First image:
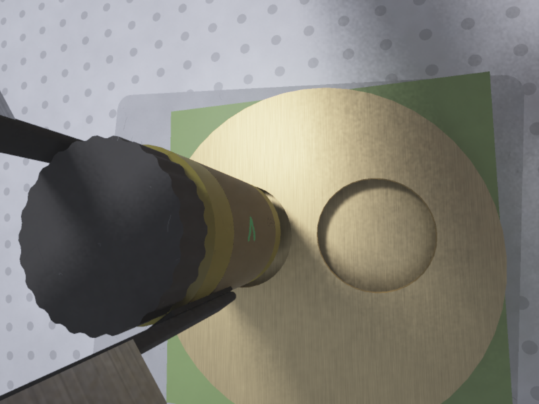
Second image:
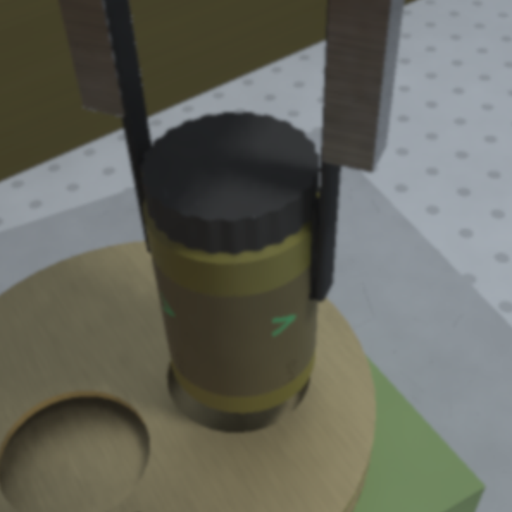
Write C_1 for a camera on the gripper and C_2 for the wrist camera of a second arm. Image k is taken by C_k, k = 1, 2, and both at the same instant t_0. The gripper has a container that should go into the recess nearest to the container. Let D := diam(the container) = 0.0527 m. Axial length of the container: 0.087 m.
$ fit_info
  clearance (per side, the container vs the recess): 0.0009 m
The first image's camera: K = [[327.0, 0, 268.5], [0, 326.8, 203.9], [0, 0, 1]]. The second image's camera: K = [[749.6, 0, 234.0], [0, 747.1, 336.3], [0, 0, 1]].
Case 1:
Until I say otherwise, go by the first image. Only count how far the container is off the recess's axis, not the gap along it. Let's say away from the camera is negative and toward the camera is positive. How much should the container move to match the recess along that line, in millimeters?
+2 mm

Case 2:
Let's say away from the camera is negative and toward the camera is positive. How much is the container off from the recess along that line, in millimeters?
-2 mm

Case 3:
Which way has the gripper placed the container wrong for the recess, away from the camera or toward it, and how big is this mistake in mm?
Away from the camera, 2 mm.

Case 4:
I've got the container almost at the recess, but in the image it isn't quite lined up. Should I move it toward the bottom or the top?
bottom
